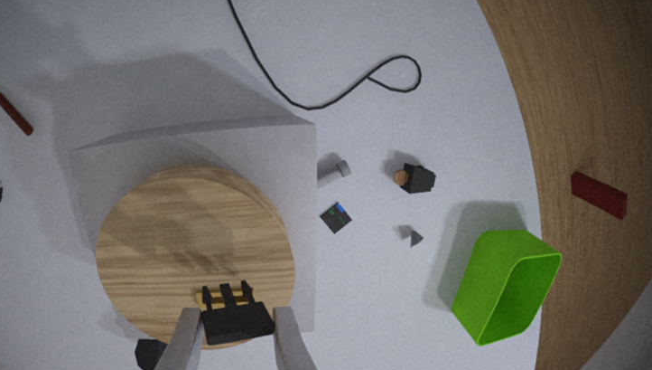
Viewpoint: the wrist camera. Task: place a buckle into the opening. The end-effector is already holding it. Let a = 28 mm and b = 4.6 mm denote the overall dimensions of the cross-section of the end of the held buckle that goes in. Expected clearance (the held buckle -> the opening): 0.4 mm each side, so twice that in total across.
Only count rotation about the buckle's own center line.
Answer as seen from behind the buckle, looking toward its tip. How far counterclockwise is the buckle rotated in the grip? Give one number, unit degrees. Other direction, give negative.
0
